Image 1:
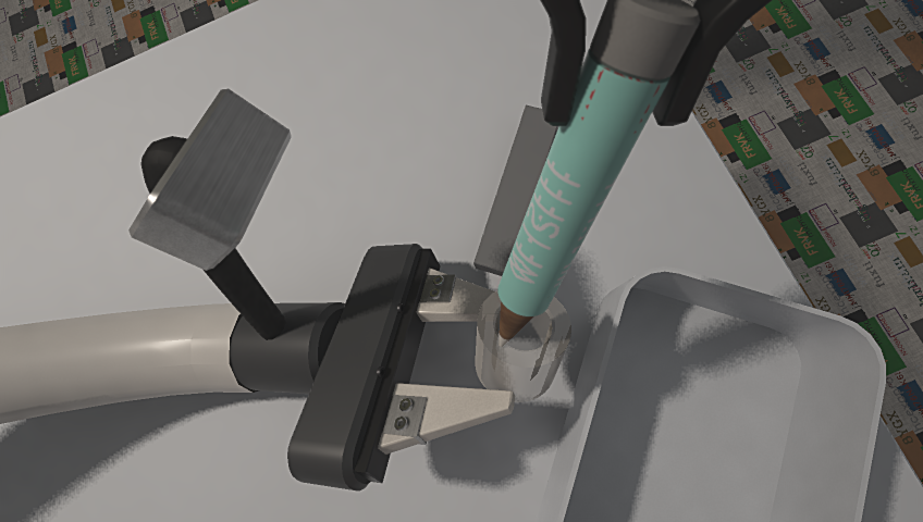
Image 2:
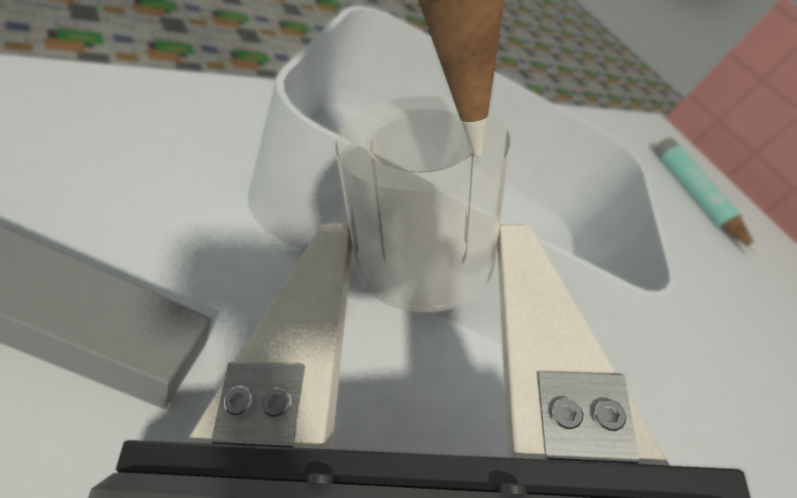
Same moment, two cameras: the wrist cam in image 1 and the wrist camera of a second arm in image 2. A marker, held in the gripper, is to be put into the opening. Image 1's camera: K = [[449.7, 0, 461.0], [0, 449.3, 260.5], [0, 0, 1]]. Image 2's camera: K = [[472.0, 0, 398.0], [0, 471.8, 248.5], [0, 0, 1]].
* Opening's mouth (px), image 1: [524, 323]
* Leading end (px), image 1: [501, 344]
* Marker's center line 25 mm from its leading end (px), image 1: [519, 305]
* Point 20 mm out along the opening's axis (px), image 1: [530, 296]
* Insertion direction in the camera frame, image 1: [0.00, 0.60, 0.80]
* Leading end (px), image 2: [477, 153]
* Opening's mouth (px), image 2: [421, 137]
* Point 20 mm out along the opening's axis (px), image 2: [419, 42]
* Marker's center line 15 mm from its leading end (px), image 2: [470, 77]
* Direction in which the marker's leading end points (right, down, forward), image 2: [0.19, 0.81, 0.56]
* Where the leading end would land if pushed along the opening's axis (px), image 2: [477, 157]
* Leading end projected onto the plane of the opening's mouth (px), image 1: [500, 346]
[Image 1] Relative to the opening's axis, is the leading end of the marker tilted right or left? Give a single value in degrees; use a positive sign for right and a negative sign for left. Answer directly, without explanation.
-9
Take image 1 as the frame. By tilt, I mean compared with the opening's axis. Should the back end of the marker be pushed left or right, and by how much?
Left, 9°
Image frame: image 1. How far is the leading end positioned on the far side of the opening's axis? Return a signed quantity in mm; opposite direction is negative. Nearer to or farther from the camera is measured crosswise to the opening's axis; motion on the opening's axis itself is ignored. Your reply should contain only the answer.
-11.8
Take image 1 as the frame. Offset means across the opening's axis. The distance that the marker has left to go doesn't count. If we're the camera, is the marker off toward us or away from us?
toward us
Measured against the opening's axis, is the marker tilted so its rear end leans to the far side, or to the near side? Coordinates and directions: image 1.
Far side
